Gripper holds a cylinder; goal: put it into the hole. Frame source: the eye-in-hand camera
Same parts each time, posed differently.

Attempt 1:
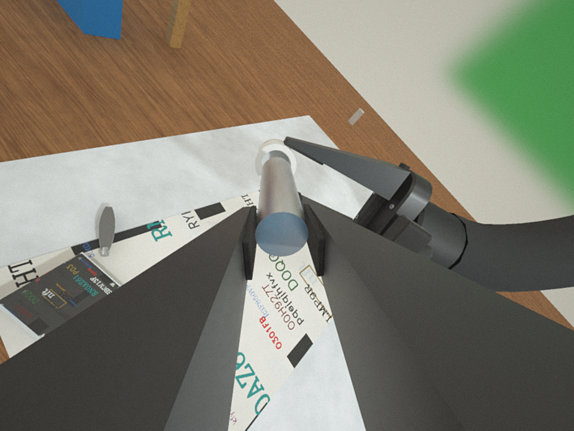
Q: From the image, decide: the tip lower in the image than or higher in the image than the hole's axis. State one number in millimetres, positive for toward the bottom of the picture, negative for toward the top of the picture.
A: 0.4

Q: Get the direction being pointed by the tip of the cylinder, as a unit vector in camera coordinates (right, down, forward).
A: [-0.06, -0.48, 0.88]

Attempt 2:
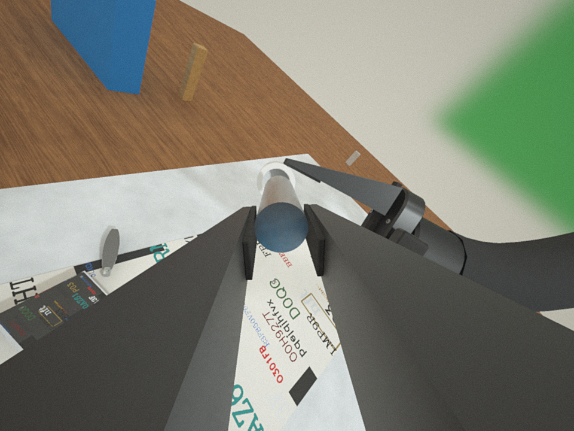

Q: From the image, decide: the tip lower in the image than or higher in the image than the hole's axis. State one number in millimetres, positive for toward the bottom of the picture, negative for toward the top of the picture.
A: 2.1

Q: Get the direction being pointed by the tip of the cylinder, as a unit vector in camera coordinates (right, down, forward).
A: [-0.05, -0.29, 0.96]

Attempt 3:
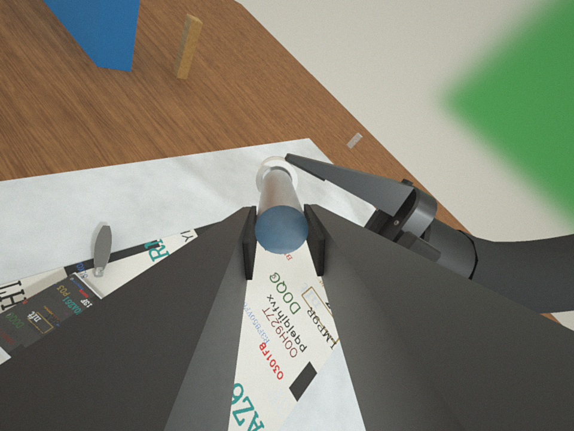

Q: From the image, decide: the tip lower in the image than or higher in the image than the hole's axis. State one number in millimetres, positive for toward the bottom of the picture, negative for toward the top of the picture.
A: 0.0

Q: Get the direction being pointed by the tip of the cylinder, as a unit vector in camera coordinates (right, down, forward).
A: [-0.06, -0.35, 0.93]

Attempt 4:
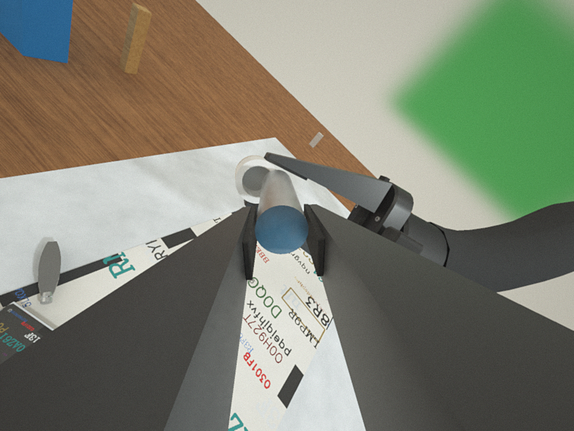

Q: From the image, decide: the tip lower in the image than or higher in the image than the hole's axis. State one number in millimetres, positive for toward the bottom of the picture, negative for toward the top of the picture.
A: 1.9

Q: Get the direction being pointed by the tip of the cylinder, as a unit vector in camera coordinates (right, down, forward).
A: [-0.06, -0.35, 0.93]

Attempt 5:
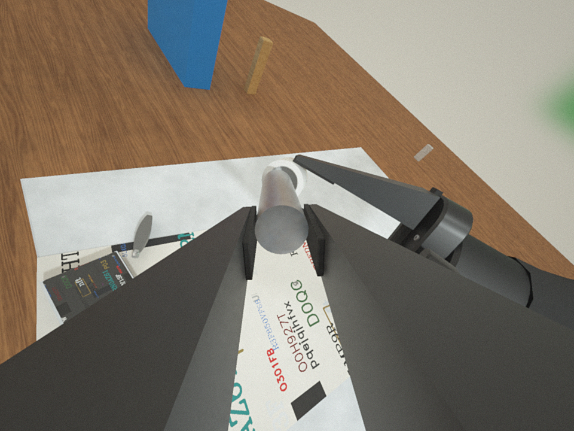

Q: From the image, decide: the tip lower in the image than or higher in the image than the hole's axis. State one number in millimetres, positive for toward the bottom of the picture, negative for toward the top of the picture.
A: 0.7

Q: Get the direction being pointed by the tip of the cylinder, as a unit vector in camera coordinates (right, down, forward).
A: [-0.06, -0.35, 0.93]
